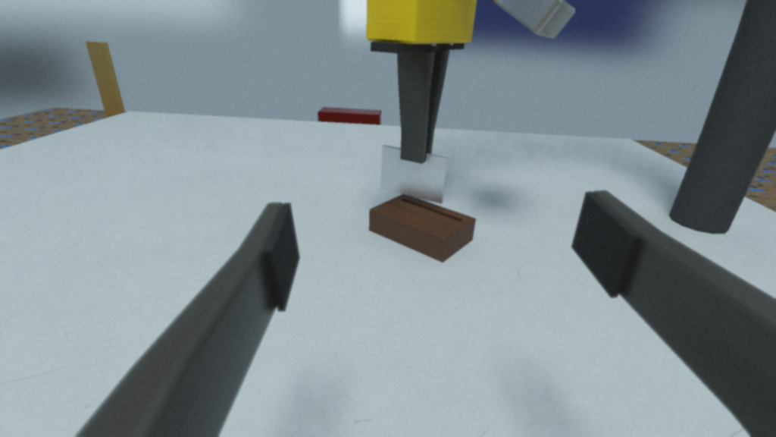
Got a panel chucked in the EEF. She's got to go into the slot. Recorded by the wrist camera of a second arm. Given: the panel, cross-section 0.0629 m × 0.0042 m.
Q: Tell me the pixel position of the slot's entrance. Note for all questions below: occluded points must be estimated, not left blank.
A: [430, 209]
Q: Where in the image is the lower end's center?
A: [411, 195]
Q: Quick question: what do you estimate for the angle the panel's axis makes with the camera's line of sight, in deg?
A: 67°
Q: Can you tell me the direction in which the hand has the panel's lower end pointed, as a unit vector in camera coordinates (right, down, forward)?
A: [-0.04, 0.90, 0.44]
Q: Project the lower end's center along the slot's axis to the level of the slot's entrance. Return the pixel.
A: [410, 201]
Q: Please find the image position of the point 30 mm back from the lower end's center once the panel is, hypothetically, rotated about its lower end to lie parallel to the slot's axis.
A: [413, 164]
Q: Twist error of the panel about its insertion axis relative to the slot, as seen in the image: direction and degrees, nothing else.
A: counterclockwise 9°
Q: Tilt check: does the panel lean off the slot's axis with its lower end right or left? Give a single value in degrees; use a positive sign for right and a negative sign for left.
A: 0
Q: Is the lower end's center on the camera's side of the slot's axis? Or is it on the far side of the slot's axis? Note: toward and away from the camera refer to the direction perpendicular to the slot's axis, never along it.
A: far side
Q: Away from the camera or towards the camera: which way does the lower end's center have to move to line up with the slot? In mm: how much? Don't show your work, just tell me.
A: towards, 14.0 mm
